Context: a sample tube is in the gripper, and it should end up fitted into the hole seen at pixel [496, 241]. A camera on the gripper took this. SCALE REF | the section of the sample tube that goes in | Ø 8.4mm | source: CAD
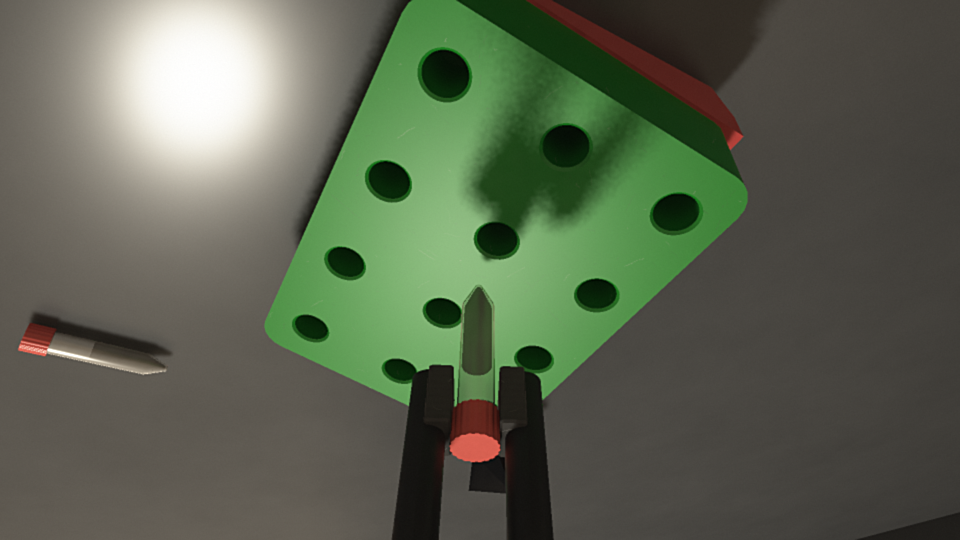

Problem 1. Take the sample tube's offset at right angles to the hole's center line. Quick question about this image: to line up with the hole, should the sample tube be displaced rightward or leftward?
It should be displaced rightward.

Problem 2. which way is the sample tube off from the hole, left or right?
left

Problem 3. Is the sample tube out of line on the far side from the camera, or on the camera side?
On the far side from the camera, 11.2 mm.

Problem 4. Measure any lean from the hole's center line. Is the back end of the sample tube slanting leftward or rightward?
It slants rightward.

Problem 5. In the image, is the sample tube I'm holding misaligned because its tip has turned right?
No

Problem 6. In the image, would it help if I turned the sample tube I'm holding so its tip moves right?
Yes
